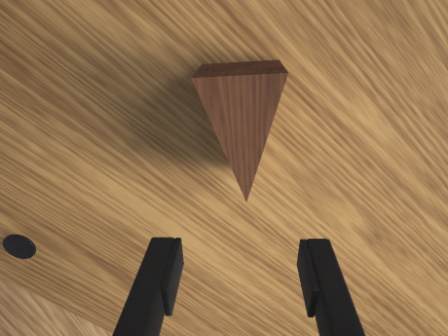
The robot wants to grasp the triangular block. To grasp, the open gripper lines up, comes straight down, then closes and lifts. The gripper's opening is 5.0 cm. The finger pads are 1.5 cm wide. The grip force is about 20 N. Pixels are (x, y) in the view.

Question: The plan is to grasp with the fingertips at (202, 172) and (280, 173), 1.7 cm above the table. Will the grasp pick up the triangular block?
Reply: Yes.
